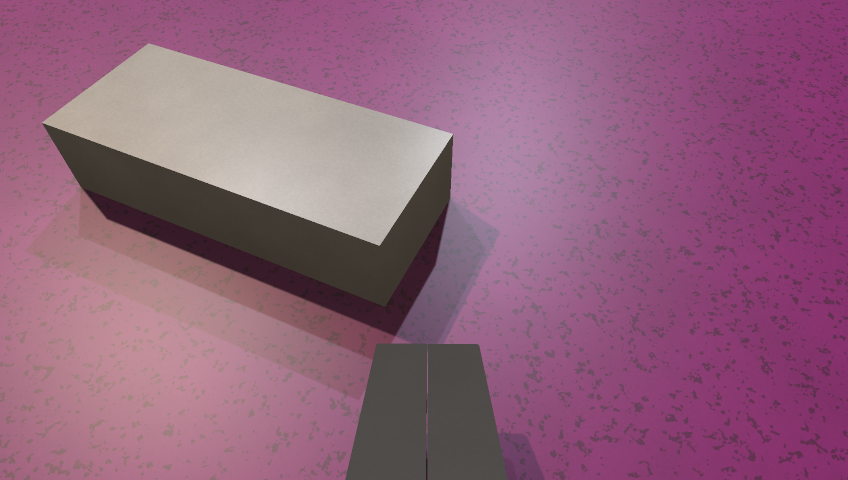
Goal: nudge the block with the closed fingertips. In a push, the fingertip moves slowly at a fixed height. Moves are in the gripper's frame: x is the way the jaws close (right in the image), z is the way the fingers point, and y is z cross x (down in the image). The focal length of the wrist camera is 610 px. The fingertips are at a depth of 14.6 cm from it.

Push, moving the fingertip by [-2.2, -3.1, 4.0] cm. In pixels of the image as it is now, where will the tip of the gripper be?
[355, 226]

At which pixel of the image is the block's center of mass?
[255, 162]

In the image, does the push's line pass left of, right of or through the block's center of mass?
Right of it

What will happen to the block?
It slides, and turns counterclockwise by about 10° (seen from above).

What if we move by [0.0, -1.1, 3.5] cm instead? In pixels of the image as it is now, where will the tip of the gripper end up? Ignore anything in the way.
[428, 298]

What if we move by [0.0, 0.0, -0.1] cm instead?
[427, 385]

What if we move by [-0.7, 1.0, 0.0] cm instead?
[398, 422]

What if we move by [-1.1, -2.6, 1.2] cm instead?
[384, 265]
